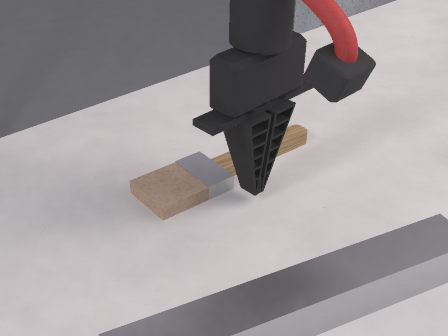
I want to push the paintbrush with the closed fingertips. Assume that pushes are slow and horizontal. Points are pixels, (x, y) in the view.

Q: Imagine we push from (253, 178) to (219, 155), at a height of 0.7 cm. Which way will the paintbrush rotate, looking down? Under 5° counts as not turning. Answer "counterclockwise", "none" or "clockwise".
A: counterclockwise
